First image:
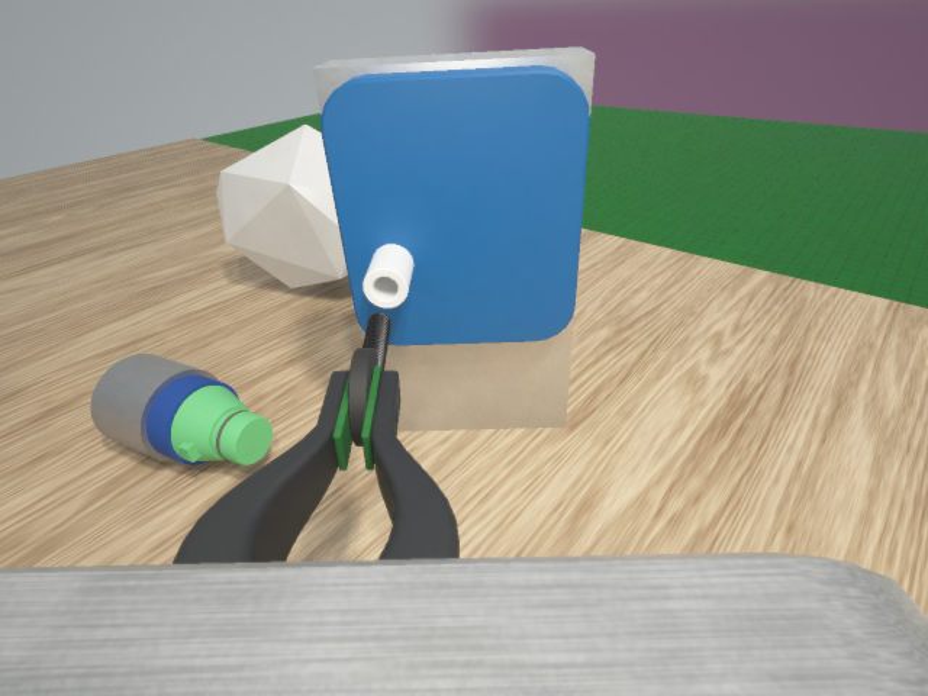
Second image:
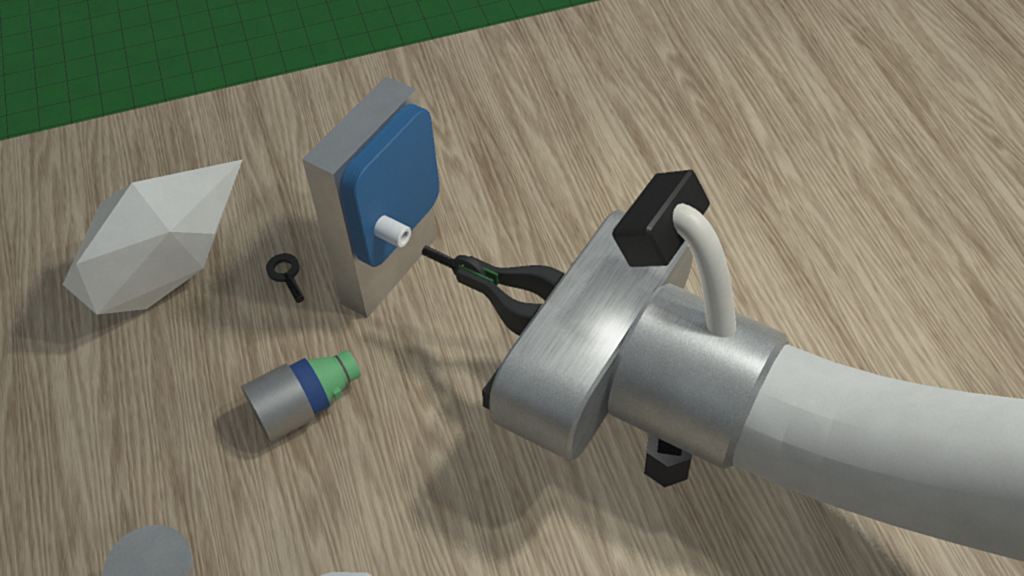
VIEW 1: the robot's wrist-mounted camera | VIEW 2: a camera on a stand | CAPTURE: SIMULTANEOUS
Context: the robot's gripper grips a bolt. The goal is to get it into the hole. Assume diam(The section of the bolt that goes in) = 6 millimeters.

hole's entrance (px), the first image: (385, 289)
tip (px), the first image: (379, 321)
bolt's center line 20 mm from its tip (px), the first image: (370, 370)
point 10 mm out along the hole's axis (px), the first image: (379, 307)
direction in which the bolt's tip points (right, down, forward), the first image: [-0.02, -0.59, 0.81]
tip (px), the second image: (424, 249)
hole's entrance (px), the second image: (404, 237)
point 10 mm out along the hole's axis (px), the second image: (419, 244)
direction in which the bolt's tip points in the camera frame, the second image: [-0.86, -0.41, 0.29]
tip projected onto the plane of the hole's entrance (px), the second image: (405, 240)
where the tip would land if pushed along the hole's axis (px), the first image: (386, 297)

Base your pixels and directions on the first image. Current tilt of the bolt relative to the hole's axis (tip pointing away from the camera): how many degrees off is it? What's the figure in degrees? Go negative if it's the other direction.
-1

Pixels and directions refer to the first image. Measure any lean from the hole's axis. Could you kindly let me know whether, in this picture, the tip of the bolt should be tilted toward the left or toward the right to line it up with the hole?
The tip should be tilted toward the right.

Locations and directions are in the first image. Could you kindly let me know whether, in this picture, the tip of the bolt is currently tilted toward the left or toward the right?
The tip is tilted toward the left.

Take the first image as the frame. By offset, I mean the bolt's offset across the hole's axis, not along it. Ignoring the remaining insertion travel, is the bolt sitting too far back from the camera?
Yes.

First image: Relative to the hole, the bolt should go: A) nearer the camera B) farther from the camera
A

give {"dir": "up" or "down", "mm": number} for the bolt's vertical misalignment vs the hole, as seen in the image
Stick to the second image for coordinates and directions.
{"dir": "down", "mm": 1.4}

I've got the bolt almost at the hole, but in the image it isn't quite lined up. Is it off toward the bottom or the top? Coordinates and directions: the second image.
bottom

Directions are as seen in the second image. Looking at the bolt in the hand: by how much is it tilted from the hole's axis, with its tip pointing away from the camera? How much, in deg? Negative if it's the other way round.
-3

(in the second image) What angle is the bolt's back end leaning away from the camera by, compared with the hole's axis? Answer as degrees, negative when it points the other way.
3
